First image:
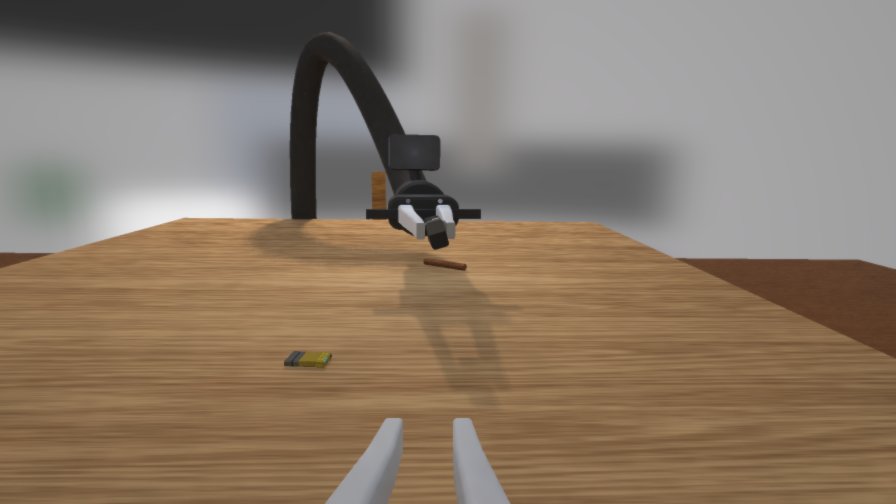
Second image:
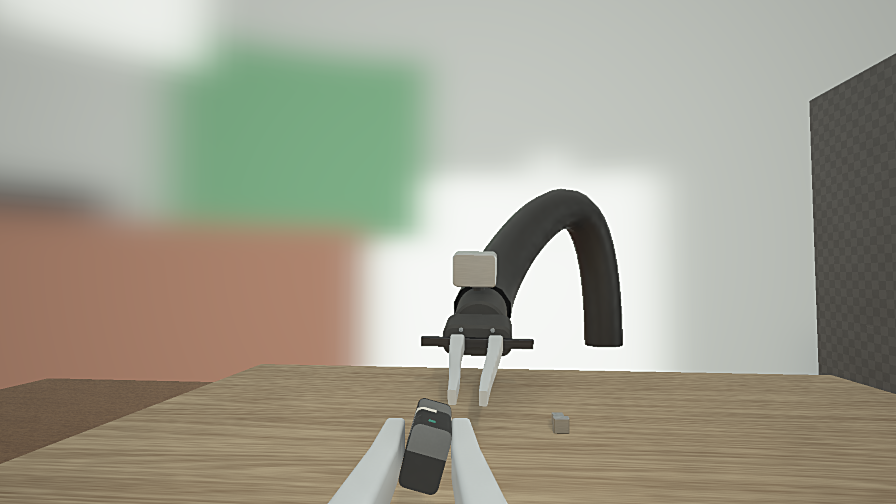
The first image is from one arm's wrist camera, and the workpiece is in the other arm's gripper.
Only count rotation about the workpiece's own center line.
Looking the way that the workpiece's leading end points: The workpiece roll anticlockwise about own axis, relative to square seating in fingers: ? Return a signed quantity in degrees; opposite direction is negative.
-15.5
